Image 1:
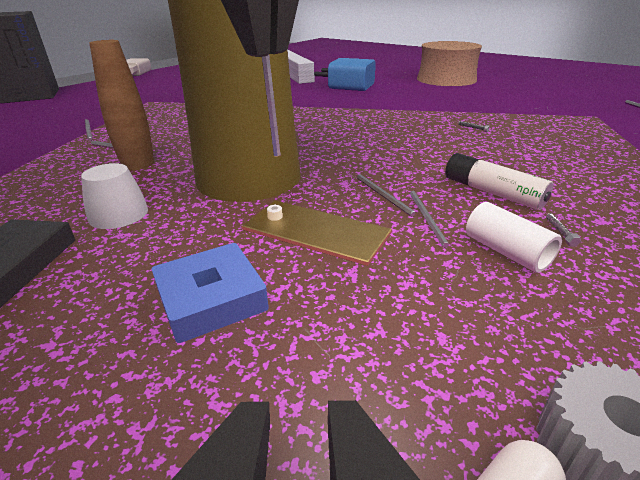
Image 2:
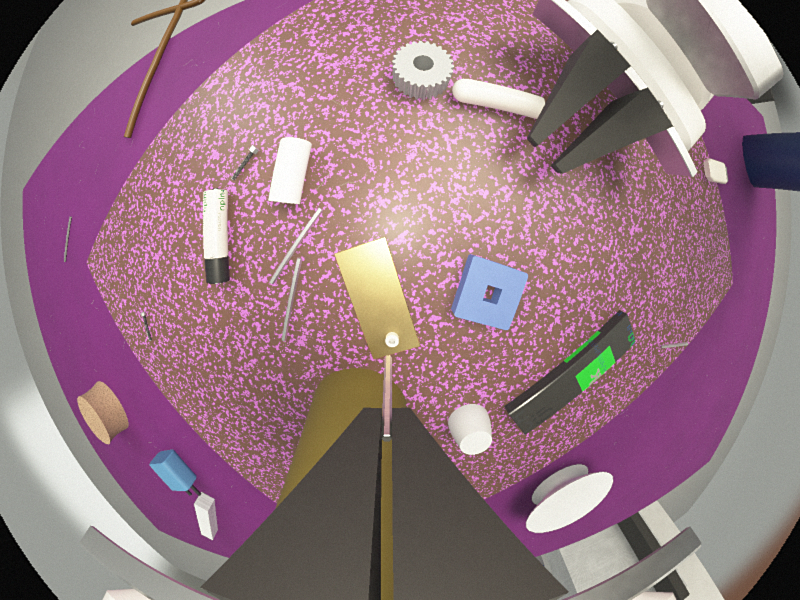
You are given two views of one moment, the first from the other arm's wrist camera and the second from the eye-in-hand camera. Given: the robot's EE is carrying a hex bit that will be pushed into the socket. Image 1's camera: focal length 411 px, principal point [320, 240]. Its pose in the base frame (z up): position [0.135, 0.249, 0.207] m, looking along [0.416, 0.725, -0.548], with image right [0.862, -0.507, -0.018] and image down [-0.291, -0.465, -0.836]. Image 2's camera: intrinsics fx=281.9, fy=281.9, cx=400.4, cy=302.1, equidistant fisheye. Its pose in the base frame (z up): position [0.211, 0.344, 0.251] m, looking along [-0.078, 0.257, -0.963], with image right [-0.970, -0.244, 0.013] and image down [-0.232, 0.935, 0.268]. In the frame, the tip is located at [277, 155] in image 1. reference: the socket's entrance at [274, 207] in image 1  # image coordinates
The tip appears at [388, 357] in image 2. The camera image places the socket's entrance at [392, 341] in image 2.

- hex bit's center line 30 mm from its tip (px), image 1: [268, 79]
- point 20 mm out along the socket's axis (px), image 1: [270, 166]
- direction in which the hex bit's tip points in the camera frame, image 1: [0.06, 0.84, 0.53]
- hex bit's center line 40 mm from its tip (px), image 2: [387, 420]
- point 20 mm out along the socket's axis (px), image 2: [391, 359]
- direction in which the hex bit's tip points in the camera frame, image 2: [-0.03, -0.31, 0.95]
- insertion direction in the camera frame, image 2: [-0.01, -0.27, 0.96]
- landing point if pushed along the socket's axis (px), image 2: [389, 335]
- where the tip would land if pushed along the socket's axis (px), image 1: [281, 209]
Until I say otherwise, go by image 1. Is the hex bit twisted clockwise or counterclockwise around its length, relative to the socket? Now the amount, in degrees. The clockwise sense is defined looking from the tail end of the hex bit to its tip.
Unclear from this view: somewhere between 36° clockwise and 6° counterclockwise. A closer look or another angle would help.
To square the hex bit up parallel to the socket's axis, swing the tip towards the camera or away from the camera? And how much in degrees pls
away, 1°
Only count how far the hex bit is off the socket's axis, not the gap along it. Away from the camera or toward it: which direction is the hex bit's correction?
Away from the camera.
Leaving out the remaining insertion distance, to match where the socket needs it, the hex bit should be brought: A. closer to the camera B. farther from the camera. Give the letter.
B
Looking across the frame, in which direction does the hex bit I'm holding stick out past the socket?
To the right.
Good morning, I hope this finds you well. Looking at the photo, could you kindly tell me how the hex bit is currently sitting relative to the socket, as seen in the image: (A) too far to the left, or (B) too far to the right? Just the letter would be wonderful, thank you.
B
